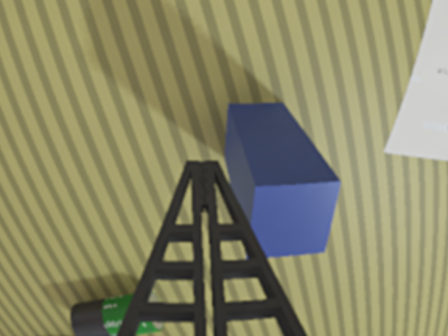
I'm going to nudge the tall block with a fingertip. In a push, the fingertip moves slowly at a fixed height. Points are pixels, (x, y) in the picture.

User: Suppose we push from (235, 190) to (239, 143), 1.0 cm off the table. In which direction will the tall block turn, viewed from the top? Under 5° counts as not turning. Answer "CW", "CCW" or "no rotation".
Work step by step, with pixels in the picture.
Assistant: In the picture, it goes mostly up.
The center of mass is at (269, 167). Projected to the push's height, it's at (256, 138).
The push's line passes left of the center of mass.
Pushing up, left of the center of mass, turns it clockwise.
Answer: CW
